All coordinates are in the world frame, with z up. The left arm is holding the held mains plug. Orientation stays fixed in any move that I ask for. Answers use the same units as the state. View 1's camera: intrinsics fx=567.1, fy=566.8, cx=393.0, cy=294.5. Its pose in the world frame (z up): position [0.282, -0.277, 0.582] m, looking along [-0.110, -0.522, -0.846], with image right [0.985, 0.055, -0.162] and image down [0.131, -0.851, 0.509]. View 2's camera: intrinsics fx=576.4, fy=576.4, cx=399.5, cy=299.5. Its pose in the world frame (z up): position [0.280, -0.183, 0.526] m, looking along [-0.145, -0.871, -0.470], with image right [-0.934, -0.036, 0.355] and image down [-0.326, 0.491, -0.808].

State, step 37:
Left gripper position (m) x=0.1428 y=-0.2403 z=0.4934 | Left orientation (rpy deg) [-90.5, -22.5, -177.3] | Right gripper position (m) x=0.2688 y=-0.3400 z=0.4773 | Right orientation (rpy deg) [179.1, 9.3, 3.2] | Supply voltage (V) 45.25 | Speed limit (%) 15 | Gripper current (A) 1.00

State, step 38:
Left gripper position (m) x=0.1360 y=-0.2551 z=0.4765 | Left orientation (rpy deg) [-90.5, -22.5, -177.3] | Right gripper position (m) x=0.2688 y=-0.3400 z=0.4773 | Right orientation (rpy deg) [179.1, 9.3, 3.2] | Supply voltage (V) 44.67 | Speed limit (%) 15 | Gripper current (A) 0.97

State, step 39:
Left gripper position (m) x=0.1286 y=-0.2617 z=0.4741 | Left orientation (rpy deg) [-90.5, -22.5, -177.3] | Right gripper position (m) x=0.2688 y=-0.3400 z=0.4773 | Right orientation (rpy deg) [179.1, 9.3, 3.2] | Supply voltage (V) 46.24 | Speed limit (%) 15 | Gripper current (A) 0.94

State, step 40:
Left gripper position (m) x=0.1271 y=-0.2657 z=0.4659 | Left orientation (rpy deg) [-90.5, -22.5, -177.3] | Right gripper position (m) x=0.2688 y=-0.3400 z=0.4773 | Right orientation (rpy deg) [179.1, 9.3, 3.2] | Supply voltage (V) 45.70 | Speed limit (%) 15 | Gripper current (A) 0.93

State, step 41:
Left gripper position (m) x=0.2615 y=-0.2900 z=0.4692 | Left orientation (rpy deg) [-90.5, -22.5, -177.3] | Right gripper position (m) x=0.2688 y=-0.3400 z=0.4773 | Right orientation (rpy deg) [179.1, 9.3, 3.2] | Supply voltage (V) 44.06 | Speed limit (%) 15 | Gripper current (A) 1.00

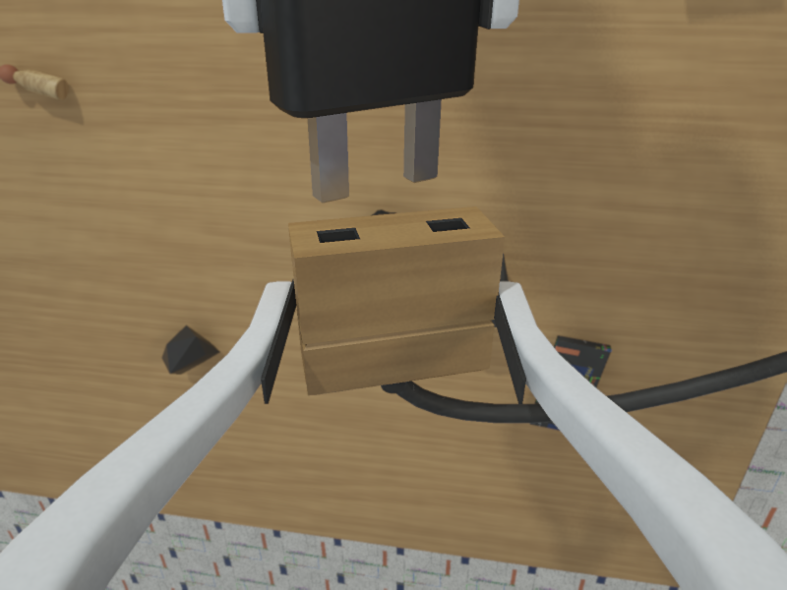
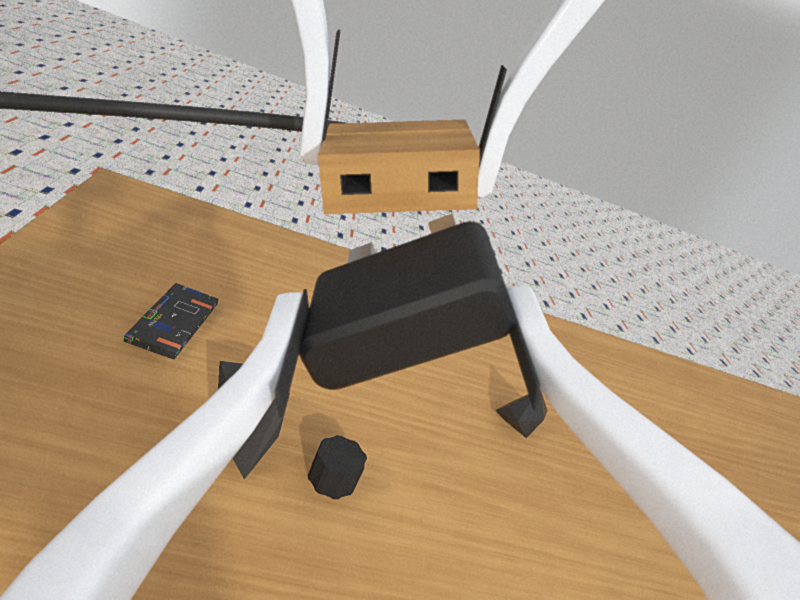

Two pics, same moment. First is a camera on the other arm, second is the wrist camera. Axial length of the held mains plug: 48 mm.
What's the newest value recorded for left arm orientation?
[-90.5, -22.5, -177.3]
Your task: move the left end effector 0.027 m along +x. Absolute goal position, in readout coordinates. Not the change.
x=0.2885 y=-0.2900 z=0.4692
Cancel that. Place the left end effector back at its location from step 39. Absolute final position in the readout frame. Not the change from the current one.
x=0.1286 y=-0.2617 z=0.4741
